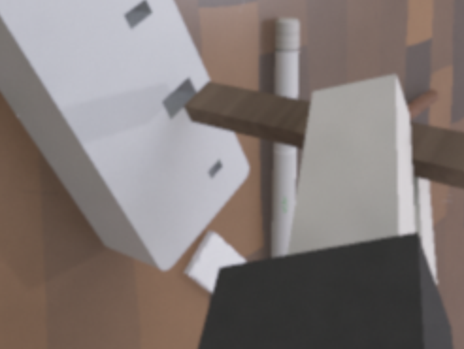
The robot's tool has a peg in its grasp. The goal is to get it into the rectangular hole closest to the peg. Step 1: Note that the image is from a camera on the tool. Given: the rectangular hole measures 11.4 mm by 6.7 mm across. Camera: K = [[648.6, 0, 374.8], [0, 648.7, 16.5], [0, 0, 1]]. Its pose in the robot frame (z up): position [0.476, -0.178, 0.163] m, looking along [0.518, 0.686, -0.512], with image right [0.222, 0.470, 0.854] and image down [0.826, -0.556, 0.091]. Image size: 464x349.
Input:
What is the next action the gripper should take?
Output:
It's lined up and straight, so push it straight in.

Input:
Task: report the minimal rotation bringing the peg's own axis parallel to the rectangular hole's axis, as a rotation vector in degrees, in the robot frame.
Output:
[0, 0, 0]

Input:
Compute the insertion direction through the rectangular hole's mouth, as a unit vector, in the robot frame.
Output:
[0.00, 0.00, -1.00]

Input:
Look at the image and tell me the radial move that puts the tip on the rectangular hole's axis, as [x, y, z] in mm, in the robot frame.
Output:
[0.4, 0.0, 0.0]

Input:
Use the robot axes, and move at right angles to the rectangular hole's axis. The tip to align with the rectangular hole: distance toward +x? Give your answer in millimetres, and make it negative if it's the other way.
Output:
0.4

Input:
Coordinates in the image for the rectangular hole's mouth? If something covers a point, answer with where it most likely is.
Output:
x=180, y=97

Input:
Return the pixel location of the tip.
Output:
x=198, y=101

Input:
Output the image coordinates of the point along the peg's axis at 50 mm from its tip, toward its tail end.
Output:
x=350, y=134

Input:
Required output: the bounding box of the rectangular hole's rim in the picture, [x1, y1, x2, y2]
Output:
[161, 76, 197, 119]

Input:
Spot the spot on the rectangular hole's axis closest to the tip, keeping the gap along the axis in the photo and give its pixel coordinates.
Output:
x=199, y=102

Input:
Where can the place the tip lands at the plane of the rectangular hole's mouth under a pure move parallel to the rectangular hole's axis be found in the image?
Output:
x=179, y=96

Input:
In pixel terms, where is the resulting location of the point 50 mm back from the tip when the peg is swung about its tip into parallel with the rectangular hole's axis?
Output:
x=349, y=134

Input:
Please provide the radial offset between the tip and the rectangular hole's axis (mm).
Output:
0.4 mm

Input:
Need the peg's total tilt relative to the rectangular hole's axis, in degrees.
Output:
0.2°
